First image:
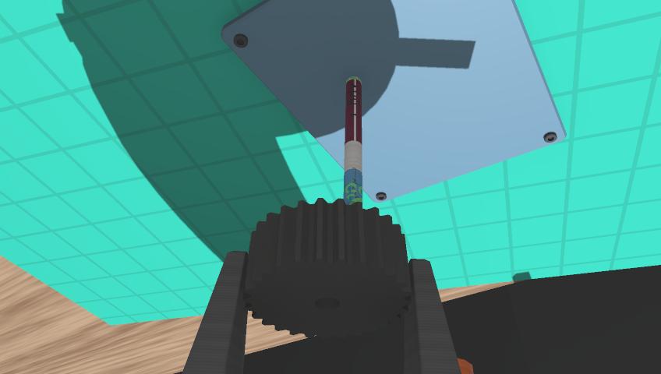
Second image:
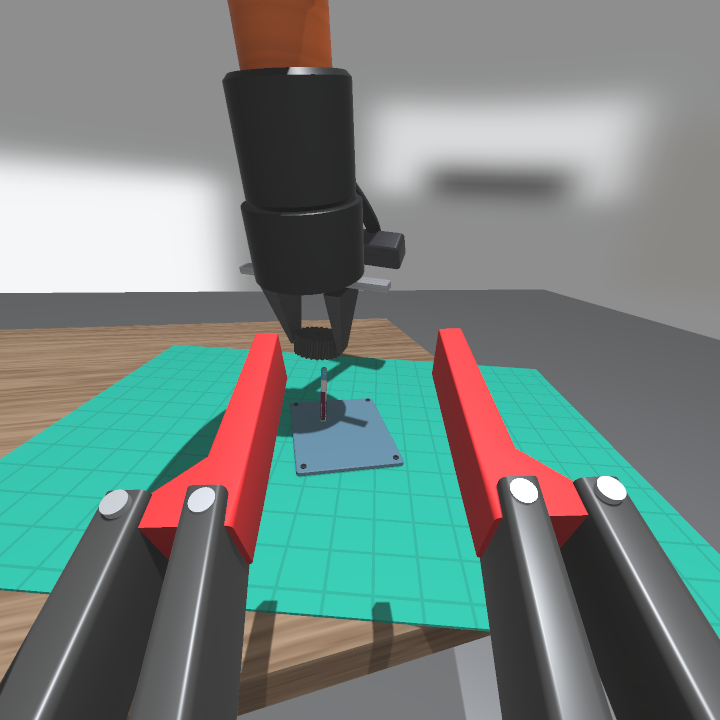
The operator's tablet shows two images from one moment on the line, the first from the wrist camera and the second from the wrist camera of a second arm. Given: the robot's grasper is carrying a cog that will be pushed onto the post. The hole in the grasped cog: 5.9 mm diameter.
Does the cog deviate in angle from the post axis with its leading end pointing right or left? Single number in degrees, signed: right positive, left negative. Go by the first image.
-2
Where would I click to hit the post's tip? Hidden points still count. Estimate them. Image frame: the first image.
(352, 204)
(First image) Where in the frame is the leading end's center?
(327, 246)
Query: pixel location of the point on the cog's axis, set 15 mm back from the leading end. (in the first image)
(327, 301)
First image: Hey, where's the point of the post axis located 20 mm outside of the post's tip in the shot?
(352, 270)
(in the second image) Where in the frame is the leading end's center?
(317, 351)
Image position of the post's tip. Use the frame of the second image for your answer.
(324, 367)
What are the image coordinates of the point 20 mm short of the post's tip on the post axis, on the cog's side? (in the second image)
(324, 345)
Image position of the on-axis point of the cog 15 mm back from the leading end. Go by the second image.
(318, 334)
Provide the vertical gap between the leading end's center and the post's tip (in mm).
13 mm
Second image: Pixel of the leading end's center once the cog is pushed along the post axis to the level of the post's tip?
(317, 366)
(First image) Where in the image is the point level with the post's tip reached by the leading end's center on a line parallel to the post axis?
(329, 204)
